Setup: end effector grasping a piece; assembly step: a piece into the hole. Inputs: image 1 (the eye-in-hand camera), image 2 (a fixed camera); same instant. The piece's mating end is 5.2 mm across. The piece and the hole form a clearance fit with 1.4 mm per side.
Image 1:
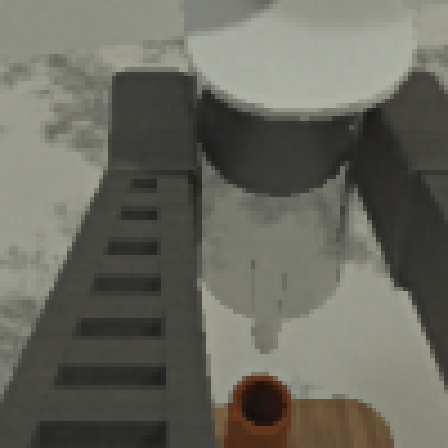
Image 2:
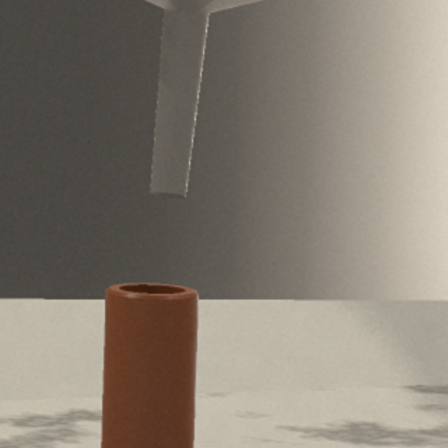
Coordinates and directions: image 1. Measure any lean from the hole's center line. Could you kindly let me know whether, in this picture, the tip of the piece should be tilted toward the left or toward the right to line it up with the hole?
The tip should be tilted toward the left.

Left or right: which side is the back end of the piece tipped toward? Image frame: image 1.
Left

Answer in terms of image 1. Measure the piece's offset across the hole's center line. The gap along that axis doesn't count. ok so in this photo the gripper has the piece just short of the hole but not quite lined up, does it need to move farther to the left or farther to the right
farther to the right

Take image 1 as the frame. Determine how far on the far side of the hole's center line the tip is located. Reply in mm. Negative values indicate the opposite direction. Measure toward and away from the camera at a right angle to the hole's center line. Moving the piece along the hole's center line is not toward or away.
5

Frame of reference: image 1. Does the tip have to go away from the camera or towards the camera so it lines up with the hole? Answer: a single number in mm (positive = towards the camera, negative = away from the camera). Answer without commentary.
5

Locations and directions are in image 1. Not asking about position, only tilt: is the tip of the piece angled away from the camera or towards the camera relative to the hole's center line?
Towards
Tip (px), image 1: (265, 342)
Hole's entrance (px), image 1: (262, 403)
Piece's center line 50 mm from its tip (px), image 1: (274, 145)
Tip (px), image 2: (167, 195)
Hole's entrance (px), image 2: (152, 289)
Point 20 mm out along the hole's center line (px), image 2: (157, 121)
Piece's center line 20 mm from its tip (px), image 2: (185, 24)
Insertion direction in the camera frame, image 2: [-0.02, 1.00, 0.07]
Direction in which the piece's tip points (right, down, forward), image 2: [-0.09, 0.99, 0.10]
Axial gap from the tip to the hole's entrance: 12 mm
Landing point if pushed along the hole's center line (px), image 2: (164, 295)
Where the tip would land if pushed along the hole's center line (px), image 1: (259, 375)
